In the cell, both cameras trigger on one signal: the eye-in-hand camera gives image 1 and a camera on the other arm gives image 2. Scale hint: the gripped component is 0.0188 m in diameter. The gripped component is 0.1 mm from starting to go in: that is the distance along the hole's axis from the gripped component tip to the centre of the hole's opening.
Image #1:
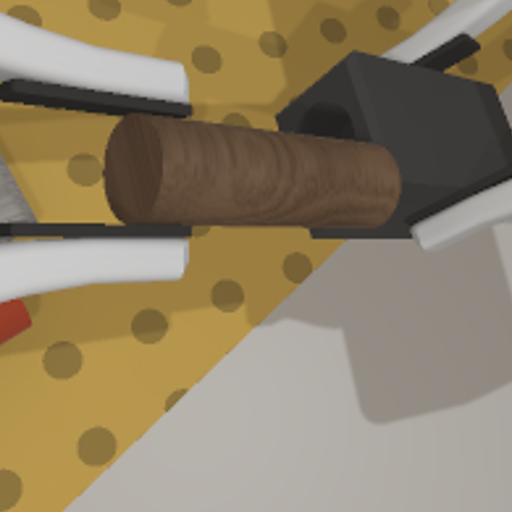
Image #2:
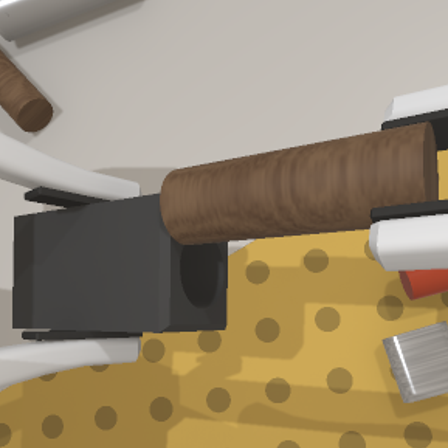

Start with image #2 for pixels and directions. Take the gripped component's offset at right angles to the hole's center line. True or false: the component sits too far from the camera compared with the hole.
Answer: False
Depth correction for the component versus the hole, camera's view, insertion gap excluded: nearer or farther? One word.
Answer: farther
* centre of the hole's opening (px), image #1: (323, 145)
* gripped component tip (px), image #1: (368, 186)
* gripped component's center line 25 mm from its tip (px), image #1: (282, 179)
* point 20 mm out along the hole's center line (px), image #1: (256, 137)
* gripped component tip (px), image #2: (183, 207)
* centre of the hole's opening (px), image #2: (203, 270)
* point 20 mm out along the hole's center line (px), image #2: (270, 267)
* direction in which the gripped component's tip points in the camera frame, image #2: [-0.86, 0.01, 0.51]
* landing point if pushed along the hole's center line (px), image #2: (183, 207)
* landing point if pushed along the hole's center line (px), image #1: (368, 186)
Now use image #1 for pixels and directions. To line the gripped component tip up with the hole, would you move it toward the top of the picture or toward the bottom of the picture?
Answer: up
